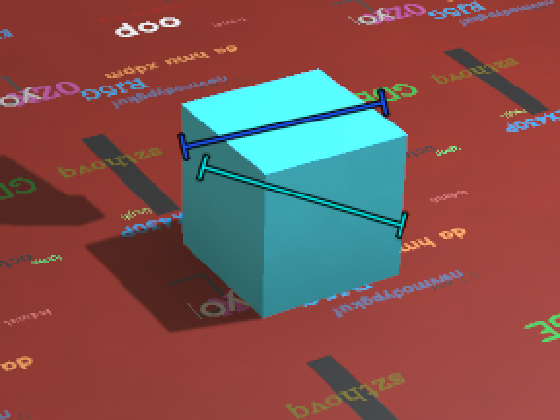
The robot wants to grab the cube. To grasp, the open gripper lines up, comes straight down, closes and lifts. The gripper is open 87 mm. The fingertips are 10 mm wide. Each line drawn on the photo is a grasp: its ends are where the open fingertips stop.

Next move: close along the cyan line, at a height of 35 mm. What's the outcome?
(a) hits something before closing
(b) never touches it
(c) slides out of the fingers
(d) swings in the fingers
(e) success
a
